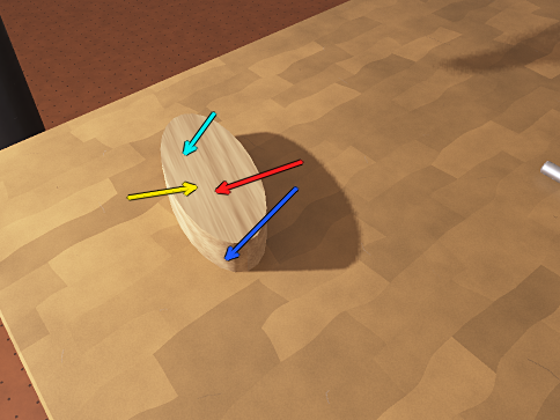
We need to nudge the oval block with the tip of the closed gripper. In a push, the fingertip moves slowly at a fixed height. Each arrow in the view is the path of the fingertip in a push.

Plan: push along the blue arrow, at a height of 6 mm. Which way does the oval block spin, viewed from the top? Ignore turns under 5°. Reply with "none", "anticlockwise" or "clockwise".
clockwise
